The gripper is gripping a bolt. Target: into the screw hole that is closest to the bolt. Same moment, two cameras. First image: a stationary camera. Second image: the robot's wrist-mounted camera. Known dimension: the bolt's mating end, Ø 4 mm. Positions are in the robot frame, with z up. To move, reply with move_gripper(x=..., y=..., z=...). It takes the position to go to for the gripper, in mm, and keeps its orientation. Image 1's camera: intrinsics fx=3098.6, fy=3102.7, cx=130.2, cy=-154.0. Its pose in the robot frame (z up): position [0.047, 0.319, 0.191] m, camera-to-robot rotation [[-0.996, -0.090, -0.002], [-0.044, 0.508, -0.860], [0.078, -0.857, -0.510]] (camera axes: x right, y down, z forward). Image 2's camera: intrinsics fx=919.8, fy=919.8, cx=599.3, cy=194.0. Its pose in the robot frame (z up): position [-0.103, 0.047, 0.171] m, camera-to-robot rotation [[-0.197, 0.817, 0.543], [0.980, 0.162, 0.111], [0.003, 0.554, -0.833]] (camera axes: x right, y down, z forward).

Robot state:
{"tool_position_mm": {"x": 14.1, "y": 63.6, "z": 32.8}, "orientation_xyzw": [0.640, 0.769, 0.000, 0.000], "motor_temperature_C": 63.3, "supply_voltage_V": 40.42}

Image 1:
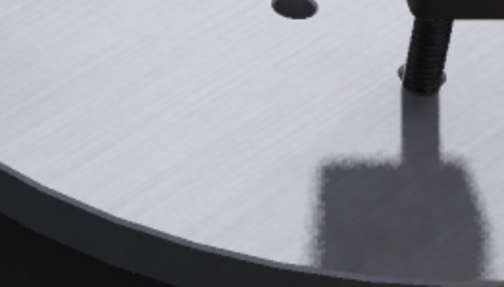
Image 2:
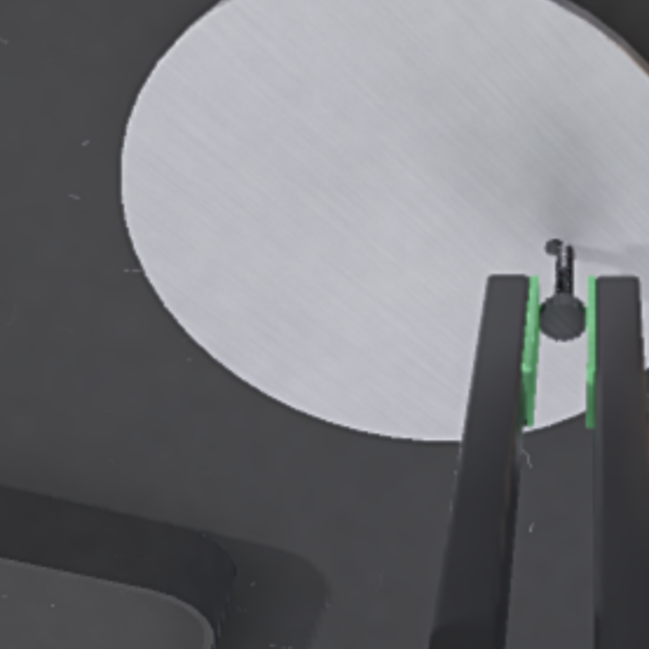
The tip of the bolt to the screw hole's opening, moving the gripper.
move_gripper(x=13.8, y=61.4, z=32.6)
